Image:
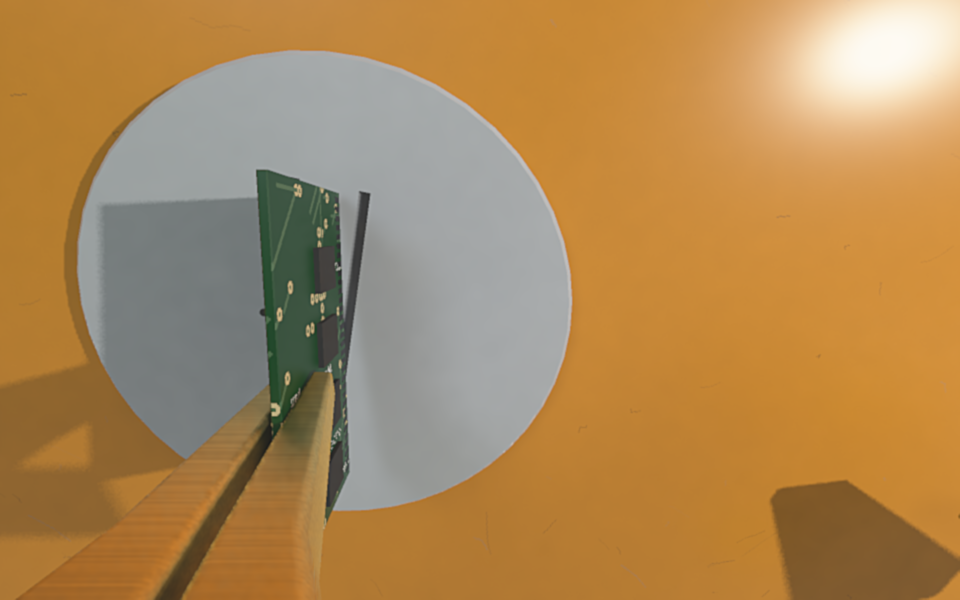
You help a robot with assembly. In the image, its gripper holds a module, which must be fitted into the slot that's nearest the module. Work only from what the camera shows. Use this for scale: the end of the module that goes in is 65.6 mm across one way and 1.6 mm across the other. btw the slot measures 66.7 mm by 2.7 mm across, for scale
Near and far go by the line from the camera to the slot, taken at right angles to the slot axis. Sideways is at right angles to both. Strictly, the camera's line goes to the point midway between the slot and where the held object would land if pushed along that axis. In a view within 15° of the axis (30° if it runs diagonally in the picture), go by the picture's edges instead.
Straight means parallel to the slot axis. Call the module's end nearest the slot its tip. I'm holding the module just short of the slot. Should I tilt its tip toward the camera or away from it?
Toward the camera.
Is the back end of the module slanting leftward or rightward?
It slants leftward.
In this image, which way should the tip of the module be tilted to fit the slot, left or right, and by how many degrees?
Left, 5 degrees
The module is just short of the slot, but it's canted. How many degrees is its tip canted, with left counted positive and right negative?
-5°
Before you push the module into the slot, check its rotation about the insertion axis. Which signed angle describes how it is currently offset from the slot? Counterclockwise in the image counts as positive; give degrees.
+11°
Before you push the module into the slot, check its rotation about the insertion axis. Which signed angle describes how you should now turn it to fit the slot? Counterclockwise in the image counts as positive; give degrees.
-11°
